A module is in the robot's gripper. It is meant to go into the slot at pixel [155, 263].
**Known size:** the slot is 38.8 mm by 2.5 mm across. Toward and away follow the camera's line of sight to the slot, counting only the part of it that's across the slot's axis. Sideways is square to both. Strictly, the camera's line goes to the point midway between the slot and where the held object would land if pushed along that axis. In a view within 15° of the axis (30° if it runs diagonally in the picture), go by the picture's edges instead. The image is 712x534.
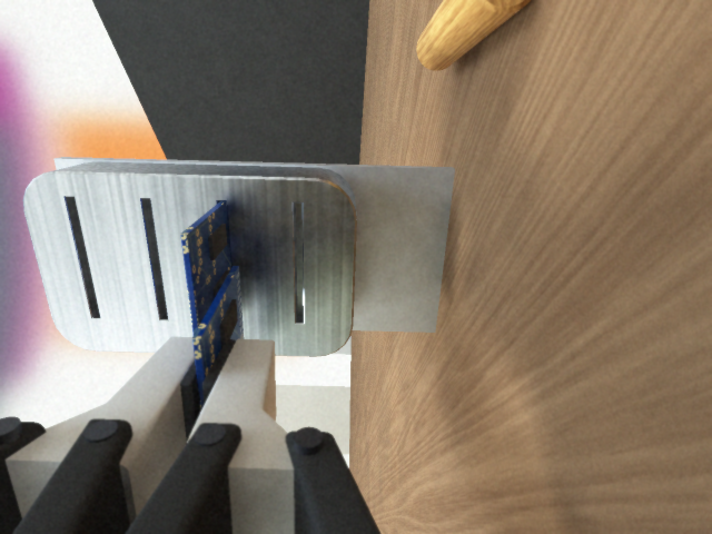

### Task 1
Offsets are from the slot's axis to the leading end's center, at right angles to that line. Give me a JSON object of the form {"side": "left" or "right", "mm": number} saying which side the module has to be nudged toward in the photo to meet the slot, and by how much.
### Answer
{"side": "left", "mm": 30}

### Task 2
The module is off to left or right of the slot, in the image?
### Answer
Right

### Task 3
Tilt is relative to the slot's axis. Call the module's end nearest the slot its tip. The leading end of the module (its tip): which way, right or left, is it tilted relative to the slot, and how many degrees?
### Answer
Left, 2°
